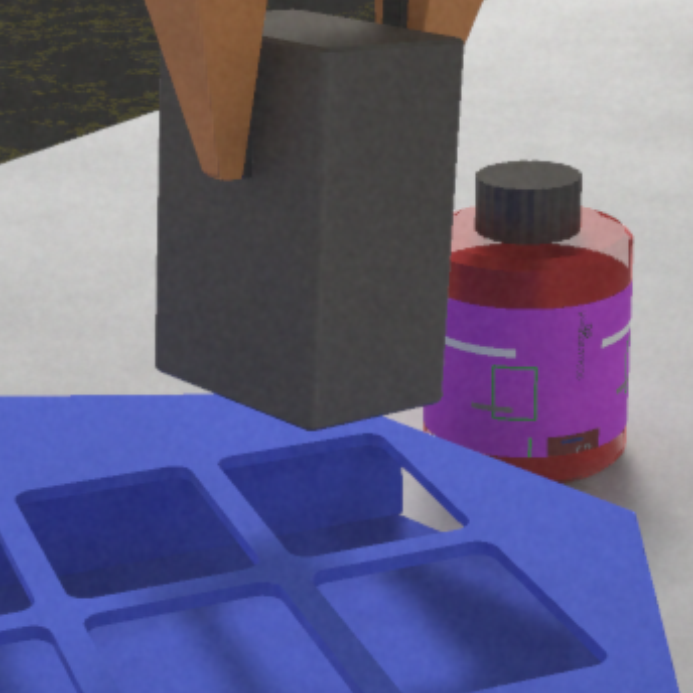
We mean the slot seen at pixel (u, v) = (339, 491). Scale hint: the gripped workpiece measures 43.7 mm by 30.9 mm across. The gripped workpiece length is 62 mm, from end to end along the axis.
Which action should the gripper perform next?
Swing the gripped workpiece's top 4° left and 5° towards the camera, pivoting on its bottom. Roll it 20° clockwise, as seen from its top. Shift the gripped workpiece 7.3 mm right and 16.4 mm away from the camera. Then slide it straight in.
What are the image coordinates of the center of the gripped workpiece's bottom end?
x=295, y=386
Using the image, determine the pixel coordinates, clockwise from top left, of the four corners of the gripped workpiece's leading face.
x=155, y=370, x=282, y=345, x=440, y=402, x=310, y=432
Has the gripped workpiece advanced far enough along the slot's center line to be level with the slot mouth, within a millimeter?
no
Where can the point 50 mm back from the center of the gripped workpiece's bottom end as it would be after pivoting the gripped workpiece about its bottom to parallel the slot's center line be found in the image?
x=286, y=104
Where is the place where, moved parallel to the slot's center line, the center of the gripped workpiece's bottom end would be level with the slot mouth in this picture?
x=300, y=530
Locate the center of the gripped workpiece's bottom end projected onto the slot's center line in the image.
x=335, y=351
